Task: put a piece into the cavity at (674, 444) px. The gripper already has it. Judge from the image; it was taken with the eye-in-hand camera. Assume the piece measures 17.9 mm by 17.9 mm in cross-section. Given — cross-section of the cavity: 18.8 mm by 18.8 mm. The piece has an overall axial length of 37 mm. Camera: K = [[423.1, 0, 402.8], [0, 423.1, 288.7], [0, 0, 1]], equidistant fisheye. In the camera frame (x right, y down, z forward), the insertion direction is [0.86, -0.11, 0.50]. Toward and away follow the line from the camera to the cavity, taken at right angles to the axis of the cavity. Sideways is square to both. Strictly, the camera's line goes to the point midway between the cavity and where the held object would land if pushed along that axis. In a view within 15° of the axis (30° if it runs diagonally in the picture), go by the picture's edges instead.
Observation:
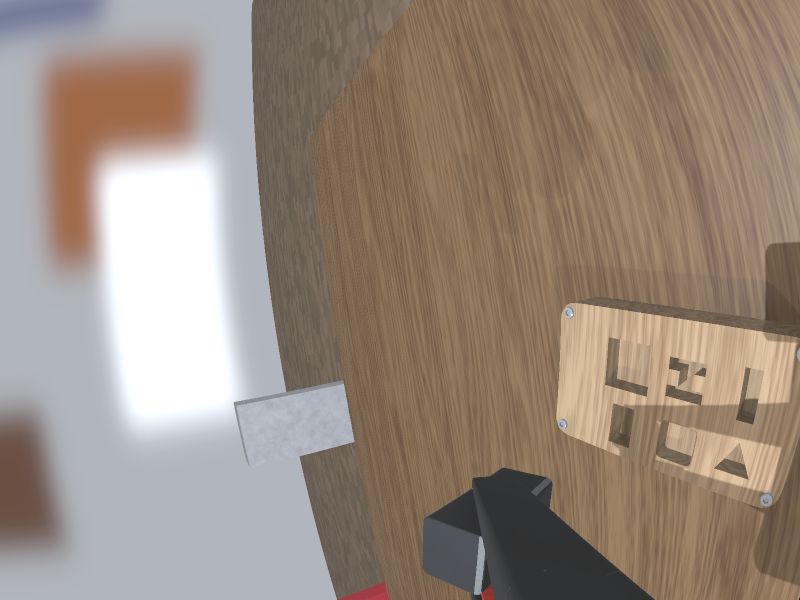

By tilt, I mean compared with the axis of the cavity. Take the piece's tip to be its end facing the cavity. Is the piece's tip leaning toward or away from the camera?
It's leaning away from the camera.
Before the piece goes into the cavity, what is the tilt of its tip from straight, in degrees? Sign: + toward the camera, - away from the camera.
-18°
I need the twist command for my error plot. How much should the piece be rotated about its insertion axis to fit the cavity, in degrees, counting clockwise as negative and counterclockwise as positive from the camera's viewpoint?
-4°
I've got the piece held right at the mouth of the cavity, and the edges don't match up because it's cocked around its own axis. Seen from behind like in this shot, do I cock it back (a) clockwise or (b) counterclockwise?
a
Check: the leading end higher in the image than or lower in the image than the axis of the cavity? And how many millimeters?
17 mm higher
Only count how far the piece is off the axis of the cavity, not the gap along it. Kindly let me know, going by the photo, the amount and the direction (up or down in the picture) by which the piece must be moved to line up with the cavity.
Down, 17 mm
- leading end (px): (523, 498)
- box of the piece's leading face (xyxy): [495, 466, 553, 529]
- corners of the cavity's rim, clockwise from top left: (660, 420), (696, 431), (688, 468), (654, 456)
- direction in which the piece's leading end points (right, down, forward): [0.66, 0.00, 0.75]
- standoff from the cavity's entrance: 91 mm
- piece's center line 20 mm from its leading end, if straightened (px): (471, 525)
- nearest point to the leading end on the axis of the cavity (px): (540, 550)
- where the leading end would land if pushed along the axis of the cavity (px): (662, 407)
